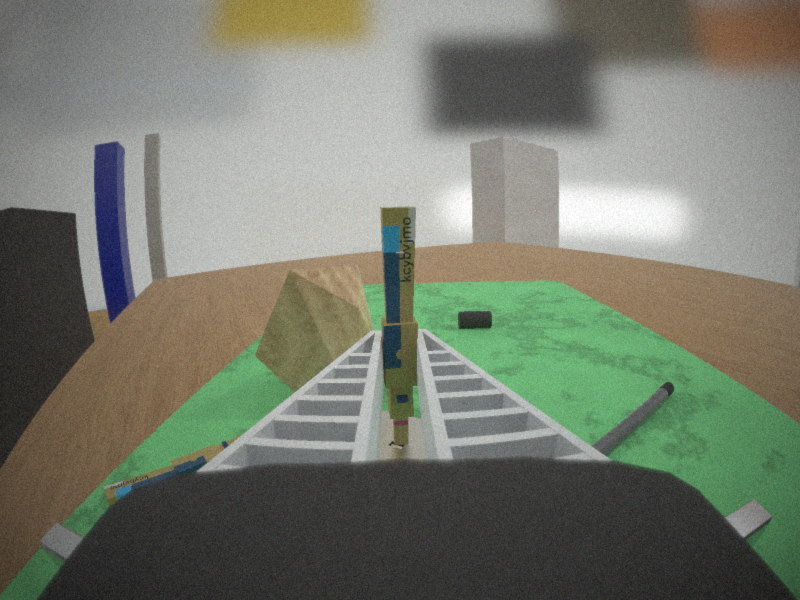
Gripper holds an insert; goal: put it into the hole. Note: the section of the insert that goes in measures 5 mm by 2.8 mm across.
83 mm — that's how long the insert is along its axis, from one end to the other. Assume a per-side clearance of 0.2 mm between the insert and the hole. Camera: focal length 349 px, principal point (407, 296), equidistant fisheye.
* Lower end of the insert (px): (401, 442)
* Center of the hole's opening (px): (396, 444)
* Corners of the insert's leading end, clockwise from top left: (393, 441), (407, 439), (408, 444), (394, 445)
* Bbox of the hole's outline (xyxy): [388, 440, 404, 449]
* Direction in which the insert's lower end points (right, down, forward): [0.00, 0.95, 0.30]
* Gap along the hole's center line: 1 mm
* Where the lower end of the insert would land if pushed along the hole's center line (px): (401, 443)
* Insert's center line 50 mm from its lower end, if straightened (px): (395, 312)
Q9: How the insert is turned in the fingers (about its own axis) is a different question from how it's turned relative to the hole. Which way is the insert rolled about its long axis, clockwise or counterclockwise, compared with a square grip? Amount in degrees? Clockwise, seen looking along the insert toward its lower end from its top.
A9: Hard to tell from this view: probably between 10 deg clockwise and 19 deg counterclockwise. A closer look or another angle would help.
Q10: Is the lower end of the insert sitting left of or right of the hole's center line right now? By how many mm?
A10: Right, 2 mm
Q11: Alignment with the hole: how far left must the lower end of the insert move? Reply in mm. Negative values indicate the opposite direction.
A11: 2
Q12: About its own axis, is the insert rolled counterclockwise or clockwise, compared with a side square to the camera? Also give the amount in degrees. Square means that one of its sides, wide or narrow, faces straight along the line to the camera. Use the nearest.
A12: Hard to tell from this view: probably between 1 deg clockwise and 29 deg counterclockwise. A closer look or another angle would help.
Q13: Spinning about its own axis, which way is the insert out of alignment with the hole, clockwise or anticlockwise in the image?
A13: It's out anticlockwise.
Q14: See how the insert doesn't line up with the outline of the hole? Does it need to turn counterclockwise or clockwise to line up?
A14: clockwise
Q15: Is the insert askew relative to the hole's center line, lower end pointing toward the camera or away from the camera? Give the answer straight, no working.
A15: Away
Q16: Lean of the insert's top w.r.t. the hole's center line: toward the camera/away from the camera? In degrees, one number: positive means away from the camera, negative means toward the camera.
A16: -4
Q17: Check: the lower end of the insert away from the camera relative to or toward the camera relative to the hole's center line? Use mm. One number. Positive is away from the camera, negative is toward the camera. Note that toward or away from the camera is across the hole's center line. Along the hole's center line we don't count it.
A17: 1
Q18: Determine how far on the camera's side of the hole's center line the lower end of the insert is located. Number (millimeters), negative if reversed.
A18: -1
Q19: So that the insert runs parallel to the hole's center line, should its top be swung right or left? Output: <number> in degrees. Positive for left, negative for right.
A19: 1
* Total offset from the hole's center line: 2 mm
